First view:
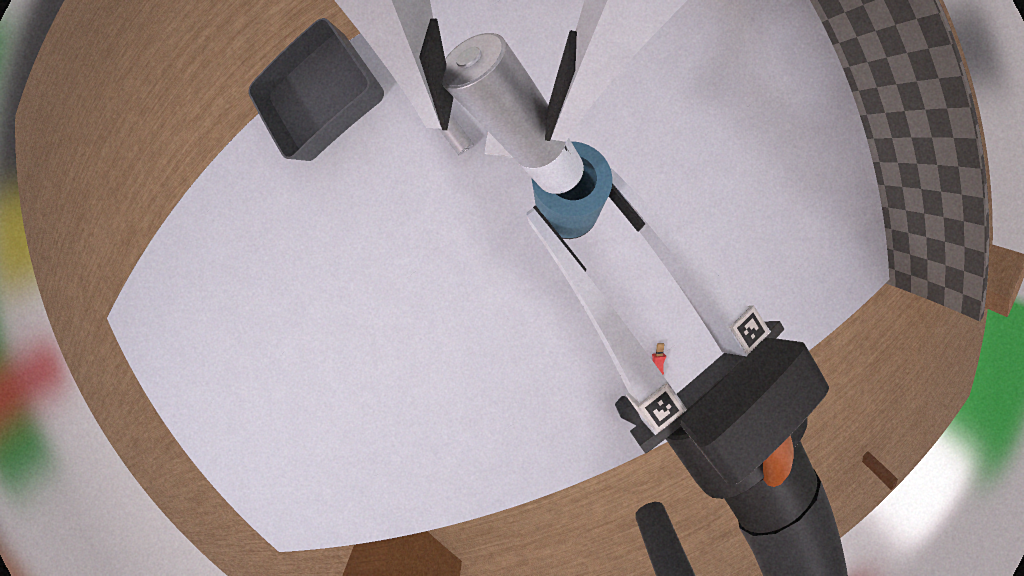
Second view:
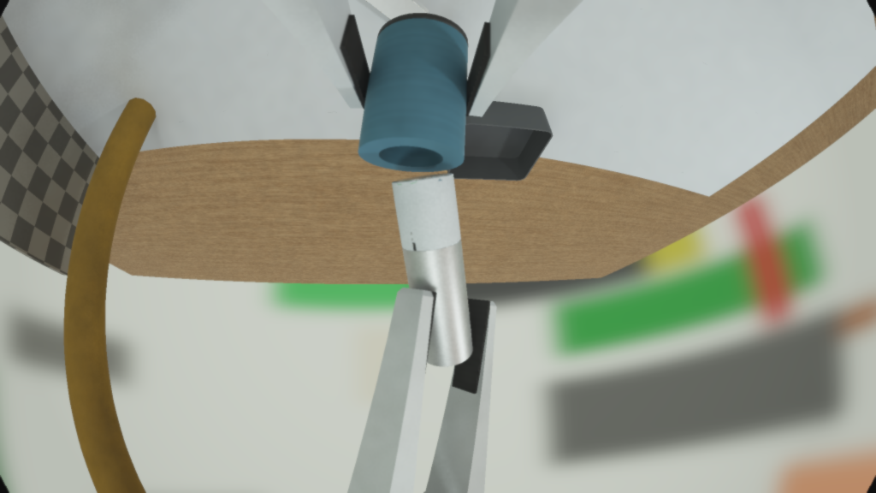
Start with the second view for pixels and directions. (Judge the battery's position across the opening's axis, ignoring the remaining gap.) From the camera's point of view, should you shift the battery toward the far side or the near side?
The near side

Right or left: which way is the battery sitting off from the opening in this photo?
right

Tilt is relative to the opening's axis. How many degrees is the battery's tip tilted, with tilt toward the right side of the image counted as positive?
-12°

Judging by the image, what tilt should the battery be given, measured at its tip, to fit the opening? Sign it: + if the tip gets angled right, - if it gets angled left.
12°

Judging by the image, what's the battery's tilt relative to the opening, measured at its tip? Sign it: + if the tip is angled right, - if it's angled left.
-12°

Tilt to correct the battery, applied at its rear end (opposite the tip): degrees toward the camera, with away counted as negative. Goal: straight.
17°
